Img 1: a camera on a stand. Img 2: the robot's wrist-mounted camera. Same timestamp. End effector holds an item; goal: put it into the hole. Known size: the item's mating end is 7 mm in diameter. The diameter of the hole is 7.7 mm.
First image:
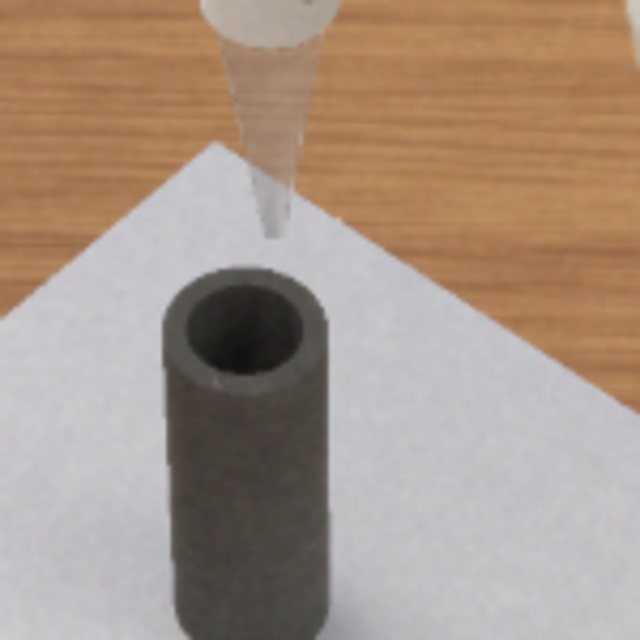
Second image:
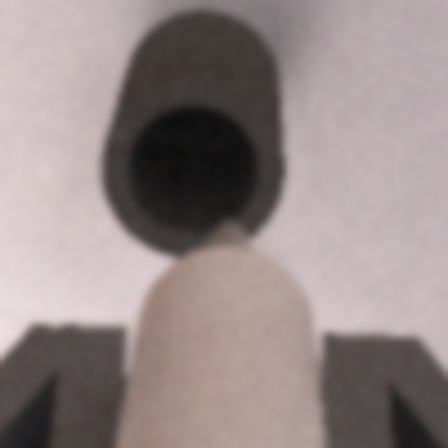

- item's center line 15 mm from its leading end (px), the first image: x=271, y=71
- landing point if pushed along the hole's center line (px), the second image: x=230, y=207
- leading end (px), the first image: x=274, y=231
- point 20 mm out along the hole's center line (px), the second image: x=184, y=247
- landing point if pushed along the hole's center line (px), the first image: x=275, y=301
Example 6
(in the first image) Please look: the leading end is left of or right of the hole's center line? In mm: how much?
right, 2 mm
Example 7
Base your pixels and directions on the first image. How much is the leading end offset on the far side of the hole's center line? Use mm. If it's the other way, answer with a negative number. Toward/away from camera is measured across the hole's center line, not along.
2
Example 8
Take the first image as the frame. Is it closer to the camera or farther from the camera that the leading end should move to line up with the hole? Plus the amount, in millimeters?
closer, 2 mm
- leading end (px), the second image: x=229, y=233
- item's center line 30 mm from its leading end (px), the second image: x=223, y=382
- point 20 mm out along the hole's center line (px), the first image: x=239, y=120
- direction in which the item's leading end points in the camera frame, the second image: [-0.01, -0.15, 0.99]
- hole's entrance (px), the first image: x=244, y=329
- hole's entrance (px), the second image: x=193, y=169
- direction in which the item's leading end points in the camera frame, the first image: [0.06, 0.74, 0.67]
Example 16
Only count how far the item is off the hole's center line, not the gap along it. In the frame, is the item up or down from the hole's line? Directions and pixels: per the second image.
It's down from the line in the frame.
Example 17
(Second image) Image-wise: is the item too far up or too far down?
Too far down
